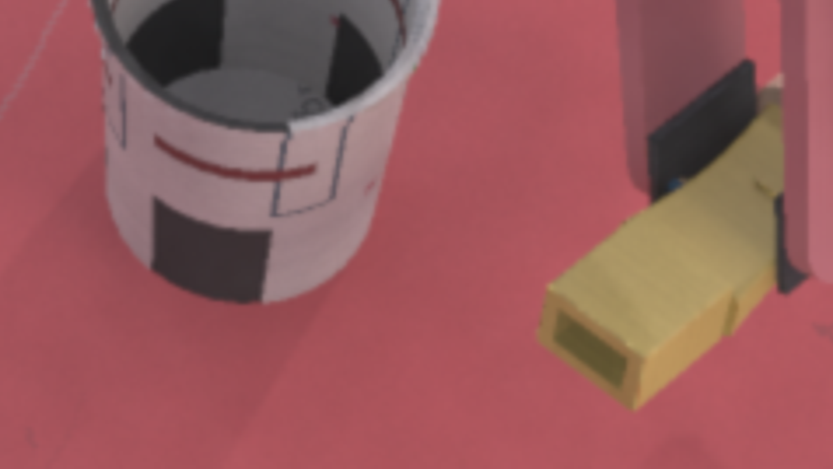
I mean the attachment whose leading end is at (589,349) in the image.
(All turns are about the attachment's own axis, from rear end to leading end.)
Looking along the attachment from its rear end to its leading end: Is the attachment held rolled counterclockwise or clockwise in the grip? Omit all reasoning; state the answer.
counterclockwise
